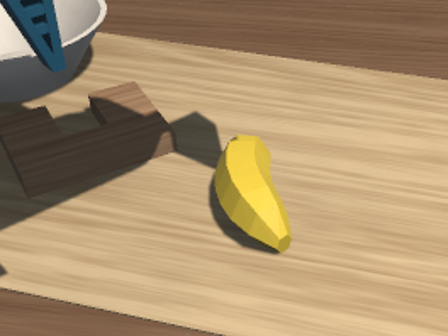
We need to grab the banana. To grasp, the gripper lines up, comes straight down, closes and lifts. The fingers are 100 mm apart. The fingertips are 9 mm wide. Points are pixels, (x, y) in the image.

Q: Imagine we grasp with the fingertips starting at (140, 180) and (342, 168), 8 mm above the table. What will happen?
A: It's held firmly, and lifts cleanly.
